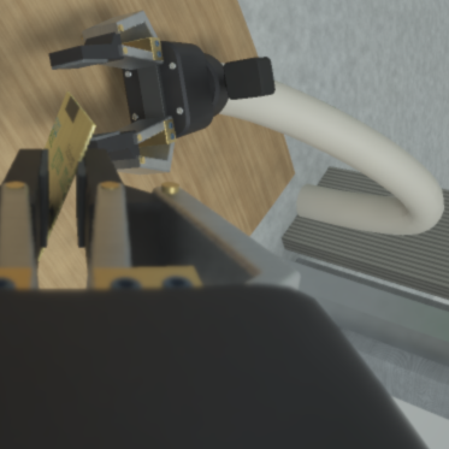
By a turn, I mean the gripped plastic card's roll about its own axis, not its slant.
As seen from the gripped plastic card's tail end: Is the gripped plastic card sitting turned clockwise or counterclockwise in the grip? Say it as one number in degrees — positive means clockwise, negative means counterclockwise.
+22
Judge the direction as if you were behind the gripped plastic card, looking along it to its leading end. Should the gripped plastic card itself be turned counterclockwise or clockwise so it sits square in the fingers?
counterclockwise
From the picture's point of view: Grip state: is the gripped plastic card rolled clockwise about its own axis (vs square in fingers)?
yes
